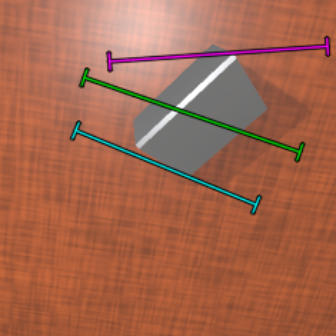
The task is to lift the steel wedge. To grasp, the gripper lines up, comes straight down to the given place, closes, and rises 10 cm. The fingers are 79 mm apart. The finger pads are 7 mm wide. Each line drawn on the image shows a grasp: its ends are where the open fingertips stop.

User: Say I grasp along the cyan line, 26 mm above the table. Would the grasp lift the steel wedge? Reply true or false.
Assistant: false
